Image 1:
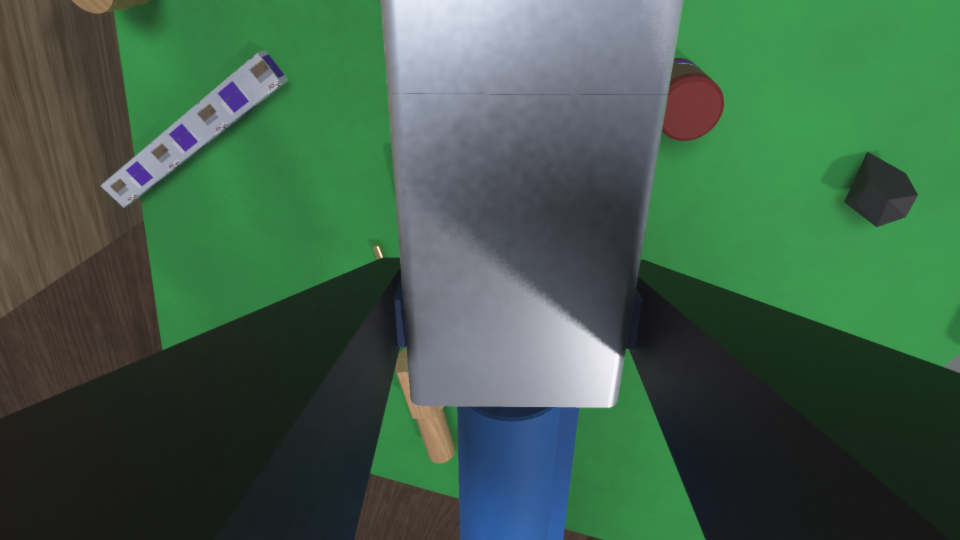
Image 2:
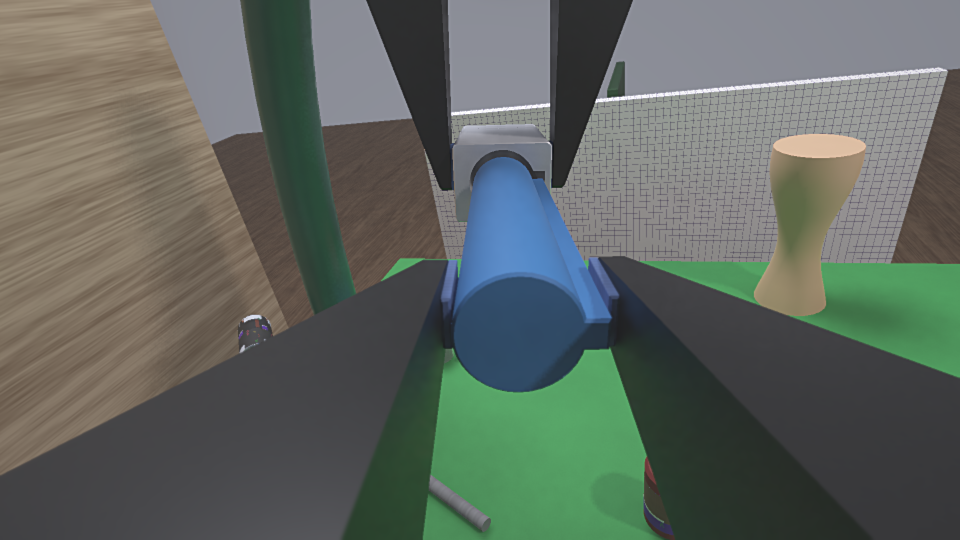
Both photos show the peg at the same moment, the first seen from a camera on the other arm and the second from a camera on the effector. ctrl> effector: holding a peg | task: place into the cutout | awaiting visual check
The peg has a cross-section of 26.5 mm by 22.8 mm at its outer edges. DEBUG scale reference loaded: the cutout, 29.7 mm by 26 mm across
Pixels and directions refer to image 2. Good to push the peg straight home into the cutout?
Yes. It's lined up and straight, so slide it straight in.
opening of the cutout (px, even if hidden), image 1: (510, 356)
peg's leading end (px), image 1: (509, 381)
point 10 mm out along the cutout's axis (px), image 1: (508, 394)
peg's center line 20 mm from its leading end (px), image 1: (506, 449)
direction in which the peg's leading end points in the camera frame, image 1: [0.00, -0.90, -0.44]
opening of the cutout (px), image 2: (502, 183)
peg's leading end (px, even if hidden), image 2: (502, 186)
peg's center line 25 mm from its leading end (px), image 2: (504, 203)
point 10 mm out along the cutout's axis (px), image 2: (503, 188)
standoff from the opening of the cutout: 6.5 mm
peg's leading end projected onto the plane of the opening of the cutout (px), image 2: (502, 183)
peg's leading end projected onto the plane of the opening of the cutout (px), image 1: (510, 356)

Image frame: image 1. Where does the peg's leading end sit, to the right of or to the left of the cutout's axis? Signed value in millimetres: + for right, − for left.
0.0
